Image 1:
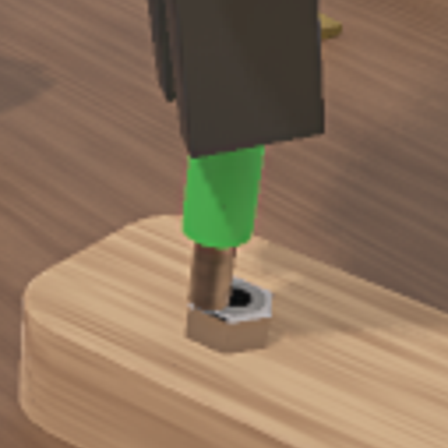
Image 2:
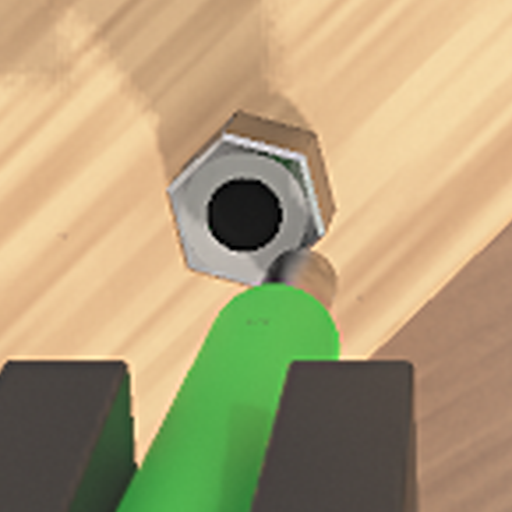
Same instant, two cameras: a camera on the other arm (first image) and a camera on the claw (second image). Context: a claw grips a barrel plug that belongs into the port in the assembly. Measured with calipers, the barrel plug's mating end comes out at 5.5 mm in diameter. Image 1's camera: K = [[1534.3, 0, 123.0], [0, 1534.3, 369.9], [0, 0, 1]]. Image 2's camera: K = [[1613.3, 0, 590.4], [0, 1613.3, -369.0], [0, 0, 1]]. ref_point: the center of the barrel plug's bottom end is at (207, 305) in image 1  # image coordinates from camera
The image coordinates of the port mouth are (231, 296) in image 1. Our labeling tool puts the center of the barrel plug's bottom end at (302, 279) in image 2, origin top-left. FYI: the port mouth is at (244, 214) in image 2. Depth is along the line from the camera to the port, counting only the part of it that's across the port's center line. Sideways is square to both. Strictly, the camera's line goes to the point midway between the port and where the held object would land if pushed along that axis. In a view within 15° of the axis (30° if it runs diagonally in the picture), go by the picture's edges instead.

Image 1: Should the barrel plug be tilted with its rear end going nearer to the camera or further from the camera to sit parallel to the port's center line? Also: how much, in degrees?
0°
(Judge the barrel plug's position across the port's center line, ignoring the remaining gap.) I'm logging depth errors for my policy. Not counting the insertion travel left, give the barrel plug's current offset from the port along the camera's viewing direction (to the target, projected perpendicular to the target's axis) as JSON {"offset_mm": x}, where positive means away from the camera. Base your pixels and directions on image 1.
{"offset_mm": -5.7}
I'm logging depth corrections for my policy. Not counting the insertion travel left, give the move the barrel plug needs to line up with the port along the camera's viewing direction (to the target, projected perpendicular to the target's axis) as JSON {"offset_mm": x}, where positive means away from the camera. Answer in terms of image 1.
{"offset_mm": 5.7}
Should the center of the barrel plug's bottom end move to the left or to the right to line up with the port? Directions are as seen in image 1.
Right
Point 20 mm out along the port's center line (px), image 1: (249, 161)
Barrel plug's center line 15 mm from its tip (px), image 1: (220, 202)
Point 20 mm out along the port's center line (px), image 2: (176, 337)
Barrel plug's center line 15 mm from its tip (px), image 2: (262, 377)
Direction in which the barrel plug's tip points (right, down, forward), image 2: [0.00, -0.03, 1.00]
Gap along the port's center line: 1.5 mm
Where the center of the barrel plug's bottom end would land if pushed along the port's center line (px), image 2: (306, 271)
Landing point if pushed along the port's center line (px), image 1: (206, 315)
